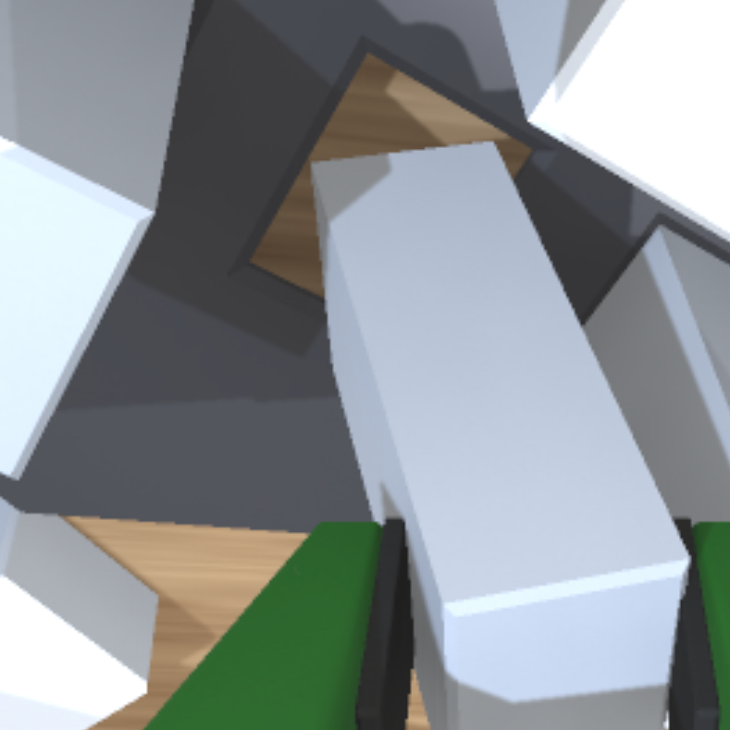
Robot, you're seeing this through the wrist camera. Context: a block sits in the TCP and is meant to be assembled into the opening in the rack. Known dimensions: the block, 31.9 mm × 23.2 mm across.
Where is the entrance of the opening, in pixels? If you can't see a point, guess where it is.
(389, 215)
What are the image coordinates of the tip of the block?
(407, 256)
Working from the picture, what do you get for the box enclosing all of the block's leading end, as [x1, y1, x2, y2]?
[317, 144, 485, 356]
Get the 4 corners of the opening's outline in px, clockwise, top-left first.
(368, 57), (537, 156), (407, 350), (246, 271)
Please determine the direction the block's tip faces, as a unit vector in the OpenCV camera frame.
[-0.26, -0.72, 0.64]
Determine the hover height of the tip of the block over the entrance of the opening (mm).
3 mm
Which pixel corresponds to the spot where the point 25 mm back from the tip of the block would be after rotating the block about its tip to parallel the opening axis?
(417, 356)
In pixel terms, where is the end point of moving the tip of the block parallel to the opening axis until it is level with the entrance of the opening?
(406, 244)
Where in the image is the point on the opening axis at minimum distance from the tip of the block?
(390, 226)
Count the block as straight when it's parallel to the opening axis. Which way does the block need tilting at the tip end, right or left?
Right
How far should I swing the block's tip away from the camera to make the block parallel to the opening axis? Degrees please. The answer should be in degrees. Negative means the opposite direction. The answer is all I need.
6
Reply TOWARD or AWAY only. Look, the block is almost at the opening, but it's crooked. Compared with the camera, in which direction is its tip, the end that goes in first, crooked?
TOWARD
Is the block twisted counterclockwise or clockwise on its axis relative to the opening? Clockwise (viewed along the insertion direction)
counterclockwise
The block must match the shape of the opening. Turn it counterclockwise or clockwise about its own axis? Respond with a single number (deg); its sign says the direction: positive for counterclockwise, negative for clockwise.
-33
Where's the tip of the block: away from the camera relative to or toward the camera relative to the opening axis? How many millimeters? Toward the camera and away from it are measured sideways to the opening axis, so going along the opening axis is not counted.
away, 4 mm
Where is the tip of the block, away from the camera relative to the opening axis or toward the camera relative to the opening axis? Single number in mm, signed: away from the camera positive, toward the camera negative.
4
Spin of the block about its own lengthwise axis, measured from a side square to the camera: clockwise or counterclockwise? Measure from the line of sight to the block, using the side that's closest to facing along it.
clockwise
